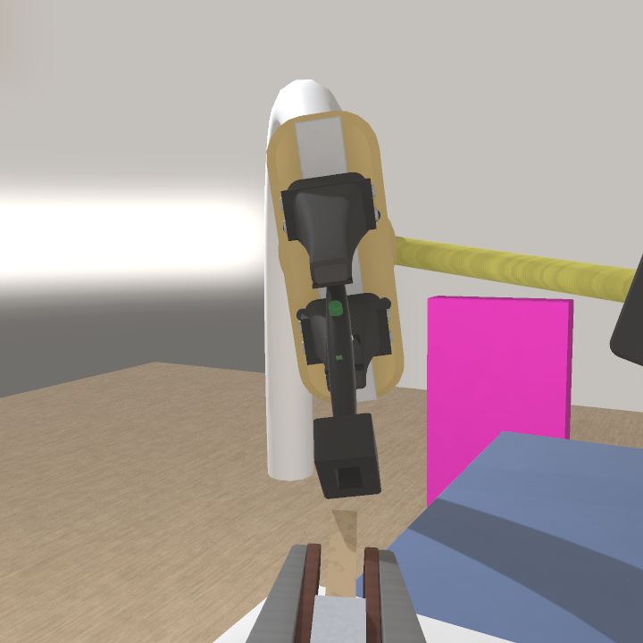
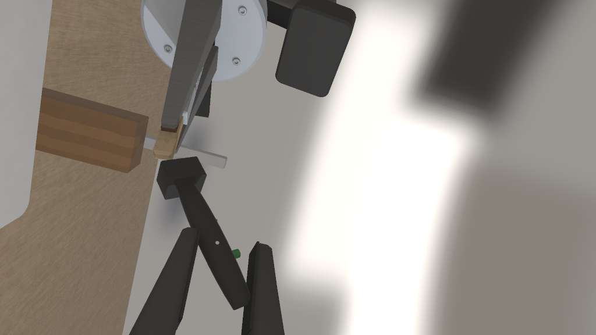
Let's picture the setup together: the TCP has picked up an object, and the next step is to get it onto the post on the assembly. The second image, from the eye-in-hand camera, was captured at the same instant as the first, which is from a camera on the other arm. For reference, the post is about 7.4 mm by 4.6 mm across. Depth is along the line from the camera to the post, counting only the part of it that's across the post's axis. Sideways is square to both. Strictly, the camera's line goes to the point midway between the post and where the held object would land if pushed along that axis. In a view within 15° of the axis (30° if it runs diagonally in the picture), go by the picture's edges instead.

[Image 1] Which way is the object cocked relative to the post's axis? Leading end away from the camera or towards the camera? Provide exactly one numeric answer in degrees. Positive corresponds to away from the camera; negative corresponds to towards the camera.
30
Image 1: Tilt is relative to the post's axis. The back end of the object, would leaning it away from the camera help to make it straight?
Yes
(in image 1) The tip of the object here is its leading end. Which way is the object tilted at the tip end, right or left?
Right
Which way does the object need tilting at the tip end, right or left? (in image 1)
Left
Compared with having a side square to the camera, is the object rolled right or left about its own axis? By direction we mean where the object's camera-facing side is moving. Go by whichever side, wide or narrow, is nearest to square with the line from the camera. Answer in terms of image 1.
Left
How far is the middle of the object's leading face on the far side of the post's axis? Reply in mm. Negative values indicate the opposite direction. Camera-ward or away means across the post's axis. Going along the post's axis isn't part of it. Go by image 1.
-6.7
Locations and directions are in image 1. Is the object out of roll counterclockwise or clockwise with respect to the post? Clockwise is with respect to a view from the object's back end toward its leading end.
Clockwise
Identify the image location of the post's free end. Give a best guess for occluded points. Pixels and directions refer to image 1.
(343, 524)
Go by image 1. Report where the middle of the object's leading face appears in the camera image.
(348, 478)
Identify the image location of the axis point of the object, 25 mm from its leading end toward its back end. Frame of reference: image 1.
(342, 379)
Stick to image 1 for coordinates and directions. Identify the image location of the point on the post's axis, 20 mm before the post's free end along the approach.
(346, 473)
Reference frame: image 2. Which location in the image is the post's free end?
(162, 157)
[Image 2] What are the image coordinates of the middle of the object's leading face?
(176, 168)
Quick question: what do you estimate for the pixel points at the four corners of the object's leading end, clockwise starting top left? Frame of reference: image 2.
(160, 160), (197, 155), (191, 175), (155, 180)
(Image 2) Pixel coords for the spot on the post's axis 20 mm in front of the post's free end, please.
(149, 194)
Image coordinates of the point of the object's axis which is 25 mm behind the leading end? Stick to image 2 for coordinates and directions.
(201, 219)
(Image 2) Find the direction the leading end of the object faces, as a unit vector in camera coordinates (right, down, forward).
[-0.50, -0.73, 0.46]
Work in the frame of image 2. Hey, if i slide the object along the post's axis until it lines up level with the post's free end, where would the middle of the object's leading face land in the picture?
(179, 158)
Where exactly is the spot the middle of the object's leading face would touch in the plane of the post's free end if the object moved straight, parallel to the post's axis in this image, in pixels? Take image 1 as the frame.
(348, 493)
